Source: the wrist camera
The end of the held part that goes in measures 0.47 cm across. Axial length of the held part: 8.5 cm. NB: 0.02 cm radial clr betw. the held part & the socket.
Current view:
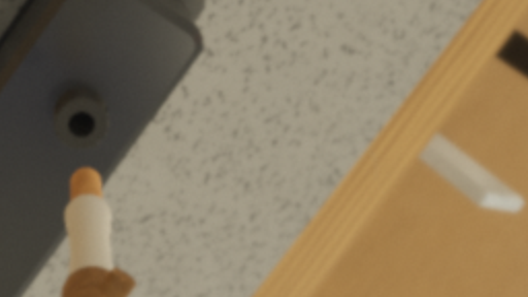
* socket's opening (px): (81, 124)
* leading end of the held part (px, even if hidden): (85, 178)
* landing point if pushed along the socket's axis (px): (80, 118)
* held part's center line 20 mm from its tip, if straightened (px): (90, 237)
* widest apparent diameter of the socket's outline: 27 px
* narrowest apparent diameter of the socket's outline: 26 px
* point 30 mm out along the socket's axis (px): (87, 191)
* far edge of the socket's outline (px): (82, 137)
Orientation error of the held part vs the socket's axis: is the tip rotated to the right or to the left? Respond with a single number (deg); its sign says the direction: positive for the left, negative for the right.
-1
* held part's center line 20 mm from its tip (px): (89, 237)
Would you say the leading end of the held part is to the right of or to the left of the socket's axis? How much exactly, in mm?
0 mm
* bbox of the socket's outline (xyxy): [68, 111, 95, 137]
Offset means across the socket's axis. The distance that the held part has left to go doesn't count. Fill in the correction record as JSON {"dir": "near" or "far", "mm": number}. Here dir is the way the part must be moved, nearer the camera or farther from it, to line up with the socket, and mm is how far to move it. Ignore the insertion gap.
{"dir": "far", "mm": 1}
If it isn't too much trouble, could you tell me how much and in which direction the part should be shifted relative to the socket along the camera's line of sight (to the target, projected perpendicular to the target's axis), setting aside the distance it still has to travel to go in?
1 mm away from the camera
